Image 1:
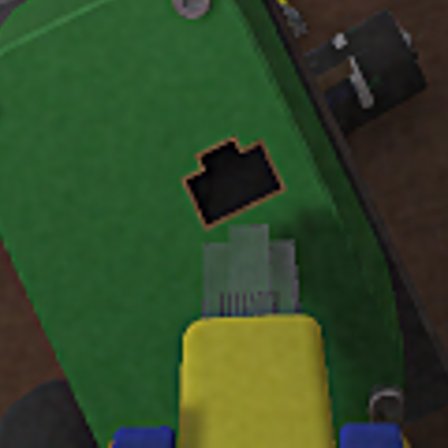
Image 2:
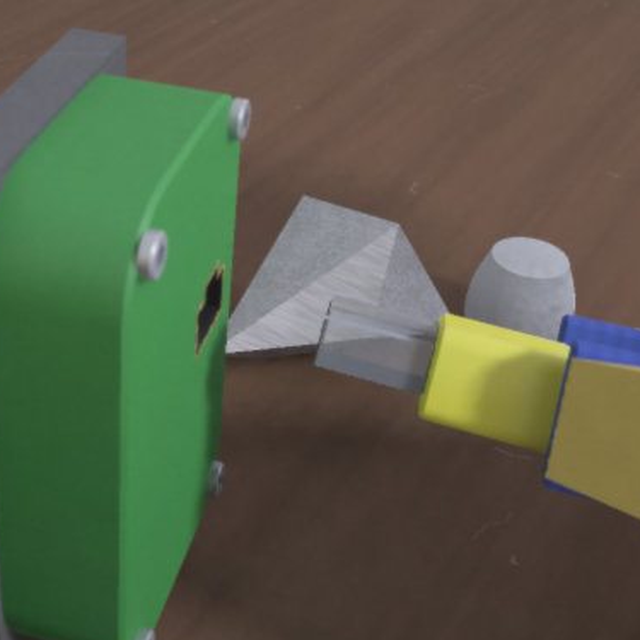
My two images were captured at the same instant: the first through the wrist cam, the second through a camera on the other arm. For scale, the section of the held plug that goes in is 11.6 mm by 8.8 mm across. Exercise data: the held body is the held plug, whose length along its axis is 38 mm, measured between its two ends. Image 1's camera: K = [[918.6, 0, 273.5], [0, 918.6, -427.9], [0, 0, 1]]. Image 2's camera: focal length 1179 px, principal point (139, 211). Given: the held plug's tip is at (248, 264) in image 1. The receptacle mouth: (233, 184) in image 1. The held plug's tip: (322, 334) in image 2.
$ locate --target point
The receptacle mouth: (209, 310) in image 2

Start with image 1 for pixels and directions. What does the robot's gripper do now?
Tilt the held plug's back end 2.7 degrees left and 3.2 degrees toward the camera, pivoting on its tip. Roll it 25.8 degrees counterclockwise, as seen from its back end. Move the held plug 2 mm left. Then slide it straight in.
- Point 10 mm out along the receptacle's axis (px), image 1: (231, 231)
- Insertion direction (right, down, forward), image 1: [-0.01, 0.03, 1.00]
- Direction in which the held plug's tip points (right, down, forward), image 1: [-0.06, -0.03, 1.00]
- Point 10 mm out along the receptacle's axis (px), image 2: (278, 325)
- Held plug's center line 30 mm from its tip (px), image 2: (541, 393)
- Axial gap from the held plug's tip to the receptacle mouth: 16 mm
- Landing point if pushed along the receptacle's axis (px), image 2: (213, 310)
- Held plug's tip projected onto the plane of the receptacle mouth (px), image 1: (250, 186)
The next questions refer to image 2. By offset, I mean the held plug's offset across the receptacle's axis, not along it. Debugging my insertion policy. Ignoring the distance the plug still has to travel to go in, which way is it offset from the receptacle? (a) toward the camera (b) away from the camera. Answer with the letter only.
b
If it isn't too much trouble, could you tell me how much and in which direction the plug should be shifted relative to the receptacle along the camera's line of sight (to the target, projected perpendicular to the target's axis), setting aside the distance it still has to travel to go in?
3 mm toward the camera
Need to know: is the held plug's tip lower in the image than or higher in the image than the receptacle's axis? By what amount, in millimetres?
0 mm
